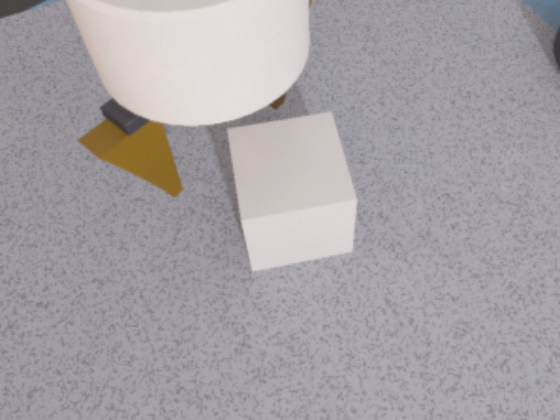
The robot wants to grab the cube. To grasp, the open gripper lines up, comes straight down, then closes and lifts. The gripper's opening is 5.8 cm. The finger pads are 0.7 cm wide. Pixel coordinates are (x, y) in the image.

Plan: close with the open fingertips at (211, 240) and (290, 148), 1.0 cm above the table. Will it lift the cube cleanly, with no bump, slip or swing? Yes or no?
No
